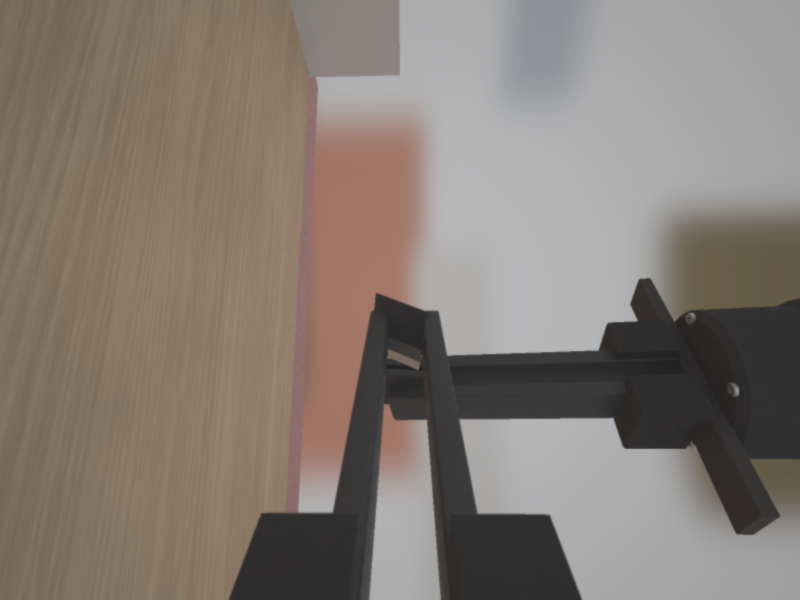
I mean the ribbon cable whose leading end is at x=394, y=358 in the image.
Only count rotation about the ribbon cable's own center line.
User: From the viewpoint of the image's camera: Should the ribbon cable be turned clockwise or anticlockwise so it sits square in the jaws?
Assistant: anticlockwise
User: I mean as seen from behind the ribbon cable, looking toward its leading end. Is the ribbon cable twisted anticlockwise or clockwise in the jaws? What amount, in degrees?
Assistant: 27.8 deg clockwise
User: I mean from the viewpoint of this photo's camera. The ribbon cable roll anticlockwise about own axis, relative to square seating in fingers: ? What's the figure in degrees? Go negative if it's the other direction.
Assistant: -27.8
